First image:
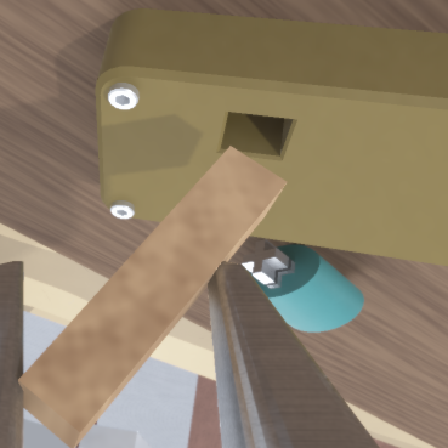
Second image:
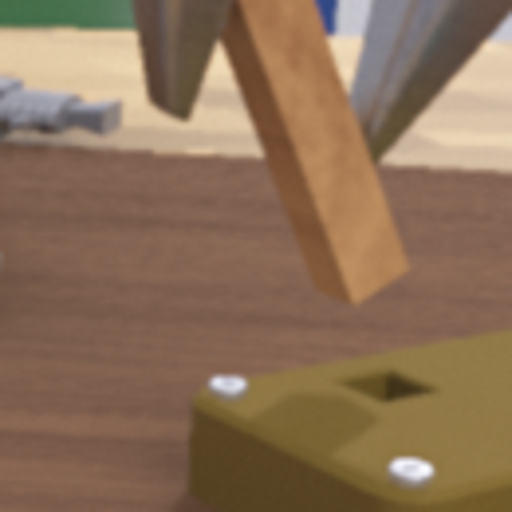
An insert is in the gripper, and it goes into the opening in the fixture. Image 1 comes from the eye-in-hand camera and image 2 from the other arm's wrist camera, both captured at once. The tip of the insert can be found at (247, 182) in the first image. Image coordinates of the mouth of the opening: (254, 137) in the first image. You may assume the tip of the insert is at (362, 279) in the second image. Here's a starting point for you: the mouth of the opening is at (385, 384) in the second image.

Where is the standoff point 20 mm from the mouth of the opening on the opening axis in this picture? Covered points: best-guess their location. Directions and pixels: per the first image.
(241, 232)

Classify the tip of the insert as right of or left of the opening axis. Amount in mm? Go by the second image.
5.0 mm left

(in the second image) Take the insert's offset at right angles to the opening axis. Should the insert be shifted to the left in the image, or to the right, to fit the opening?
It should be shifted to the right.

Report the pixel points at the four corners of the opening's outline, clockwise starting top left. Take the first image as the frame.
(228, 113), (293, 121), (279, 158), (219, 151)

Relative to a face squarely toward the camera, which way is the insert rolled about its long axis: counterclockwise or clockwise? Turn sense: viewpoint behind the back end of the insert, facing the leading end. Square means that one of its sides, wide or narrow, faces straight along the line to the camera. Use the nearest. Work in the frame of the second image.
counterclockwise

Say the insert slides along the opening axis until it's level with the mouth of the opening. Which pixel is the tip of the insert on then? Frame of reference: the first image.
(257, 112)

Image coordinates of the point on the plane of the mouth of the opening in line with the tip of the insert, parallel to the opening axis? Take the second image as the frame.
(353, 373)

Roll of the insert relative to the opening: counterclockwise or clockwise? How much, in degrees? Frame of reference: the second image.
8° clockwise

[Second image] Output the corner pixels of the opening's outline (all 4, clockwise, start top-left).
(334, 379), (388, 369), (437, 389), (383, 401)

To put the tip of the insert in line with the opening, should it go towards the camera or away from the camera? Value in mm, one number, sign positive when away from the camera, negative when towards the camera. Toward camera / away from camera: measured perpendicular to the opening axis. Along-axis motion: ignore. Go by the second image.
-4.2

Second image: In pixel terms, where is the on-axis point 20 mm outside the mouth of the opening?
(399, 252)

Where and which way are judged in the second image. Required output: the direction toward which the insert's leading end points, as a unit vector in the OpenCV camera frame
[0.38, 0.78, 0.50]

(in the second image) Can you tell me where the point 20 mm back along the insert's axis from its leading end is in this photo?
(317, 160)

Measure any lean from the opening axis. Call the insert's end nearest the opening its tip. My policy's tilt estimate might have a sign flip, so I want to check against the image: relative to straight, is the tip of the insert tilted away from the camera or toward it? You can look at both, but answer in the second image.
The tip is tilted away from the camera.

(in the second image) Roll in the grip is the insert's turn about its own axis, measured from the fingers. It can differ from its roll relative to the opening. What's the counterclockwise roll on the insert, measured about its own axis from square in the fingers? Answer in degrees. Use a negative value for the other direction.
-2
